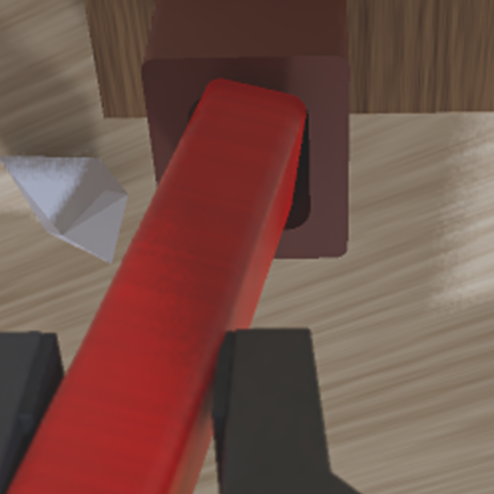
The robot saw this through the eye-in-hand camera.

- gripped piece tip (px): (250, 149)
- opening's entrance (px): (251, 166)
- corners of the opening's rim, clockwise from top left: (185, 95), (308, 93), (310, 229), (200, 231)
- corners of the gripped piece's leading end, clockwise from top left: (207, 75), (308, 98), (289, 217), (197, 196)
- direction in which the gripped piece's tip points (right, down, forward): [0.20, -0.70, 0.69]
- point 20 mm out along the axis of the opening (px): (246, 246)
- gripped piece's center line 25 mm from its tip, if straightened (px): (243, 254)
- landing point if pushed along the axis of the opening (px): (250, 142)
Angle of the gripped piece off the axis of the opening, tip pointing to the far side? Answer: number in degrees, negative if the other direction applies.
-1
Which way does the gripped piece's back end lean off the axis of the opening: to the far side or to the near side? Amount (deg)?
1° to the far side
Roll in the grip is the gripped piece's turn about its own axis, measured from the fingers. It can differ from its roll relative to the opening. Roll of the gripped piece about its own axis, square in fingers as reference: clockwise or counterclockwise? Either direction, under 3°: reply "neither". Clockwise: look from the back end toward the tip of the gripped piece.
clockwise
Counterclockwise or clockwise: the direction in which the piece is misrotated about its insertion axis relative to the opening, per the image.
clockwise
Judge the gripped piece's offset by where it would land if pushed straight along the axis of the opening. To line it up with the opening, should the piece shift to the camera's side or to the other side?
the other side
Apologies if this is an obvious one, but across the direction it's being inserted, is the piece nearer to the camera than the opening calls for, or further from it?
nearer
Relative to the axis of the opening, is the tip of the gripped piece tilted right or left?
right
